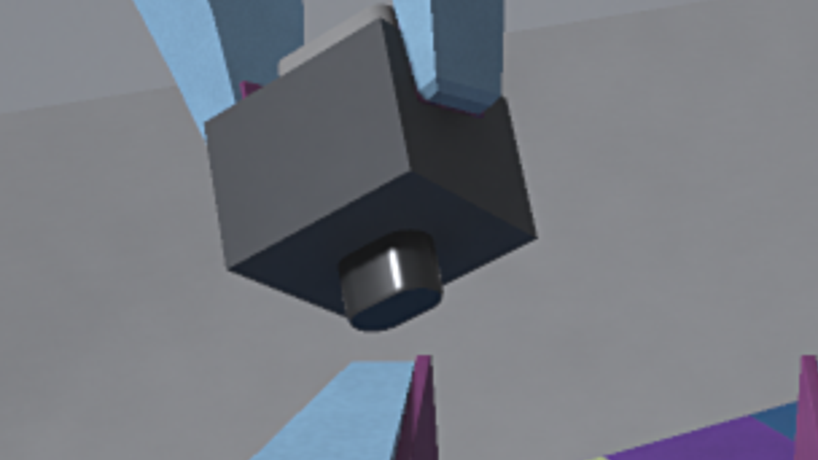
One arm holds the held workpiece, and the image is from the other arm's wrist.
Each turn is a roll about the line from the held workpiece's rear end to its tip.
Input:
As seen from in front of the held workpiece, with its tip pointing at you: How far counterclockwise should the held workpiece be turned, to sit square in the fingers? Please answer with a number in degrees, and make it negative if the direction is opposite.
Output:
15
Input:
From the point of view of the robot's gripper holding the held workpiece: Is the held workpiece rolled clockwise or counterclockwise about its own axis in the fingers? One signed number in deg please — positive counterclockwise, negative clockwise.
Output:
15
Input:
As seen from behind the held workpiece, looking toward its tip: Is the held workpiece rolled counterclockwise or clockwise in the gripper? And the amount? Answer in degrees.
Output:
counterclockwise, 15°
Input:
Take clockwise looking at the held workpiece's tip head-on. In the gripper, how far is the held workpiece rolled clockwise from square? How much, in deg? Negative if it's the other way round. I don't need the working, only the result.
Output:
15
